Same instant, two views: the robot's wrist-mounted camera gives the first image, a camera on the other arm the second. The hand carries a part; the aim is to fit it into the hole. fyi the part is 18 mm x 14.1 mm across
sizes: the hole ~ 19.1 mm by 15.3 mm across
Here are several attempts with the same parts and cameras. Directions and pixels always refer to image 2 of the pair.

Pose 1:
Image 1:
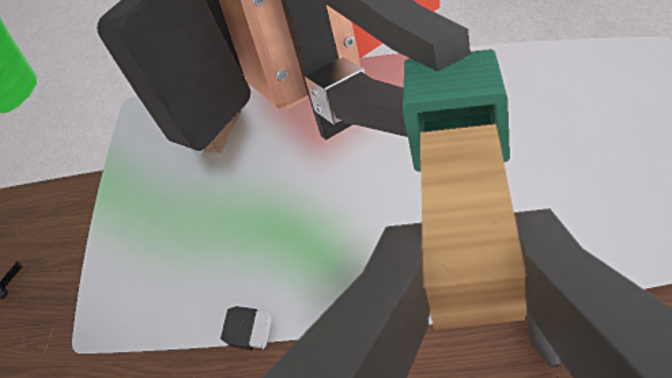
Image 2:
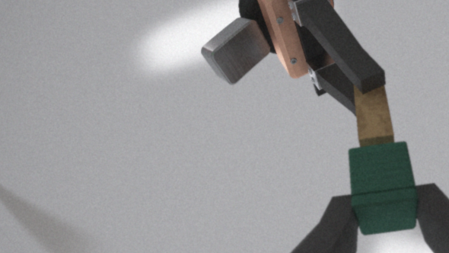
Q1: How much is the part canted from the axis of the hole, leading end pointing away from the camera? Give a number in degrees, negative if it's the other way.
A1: 0

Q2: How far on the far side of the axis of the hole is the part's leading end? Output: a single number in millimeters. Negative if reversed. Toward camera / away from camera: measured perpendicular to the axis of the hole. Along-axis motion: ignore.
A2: 0.0

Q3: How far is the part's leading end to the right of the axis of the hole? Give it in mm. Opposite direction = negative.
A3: 0.0

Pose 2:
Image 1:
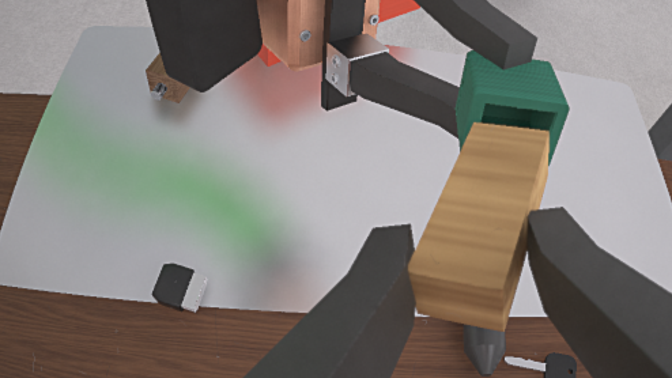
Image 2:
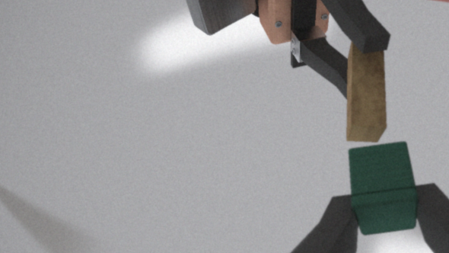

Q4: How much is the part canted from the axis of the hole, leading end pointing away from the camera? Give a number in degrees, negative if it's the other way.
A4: 20

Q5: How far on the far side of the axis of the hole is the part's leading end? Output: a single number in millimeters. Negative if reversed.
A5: -3.6

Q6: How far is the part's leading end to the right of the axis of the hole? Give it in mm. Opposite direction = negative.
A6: -4.4

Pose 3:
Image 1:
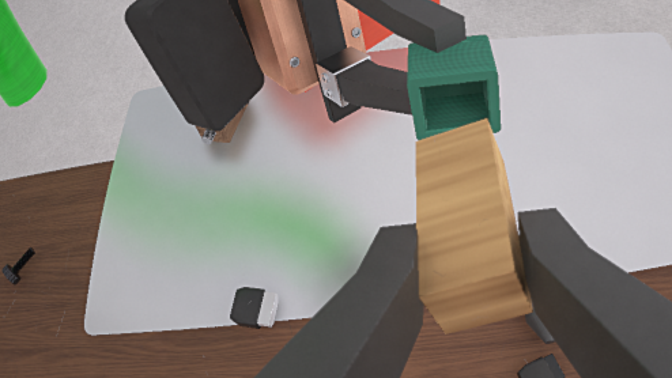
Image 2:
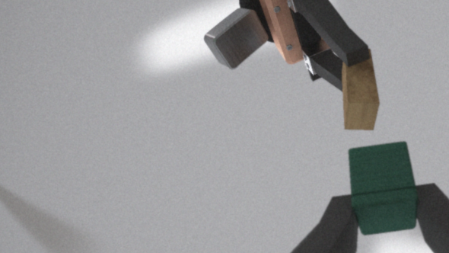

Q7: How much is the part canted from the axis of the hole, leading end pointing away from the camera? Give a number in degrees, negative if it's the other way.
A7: 0

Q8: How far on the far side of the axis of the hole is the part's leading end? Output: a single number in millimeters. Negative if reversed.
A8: 0.1

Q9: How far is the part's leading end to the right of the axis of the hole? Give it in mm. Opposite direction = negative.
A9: -5.4
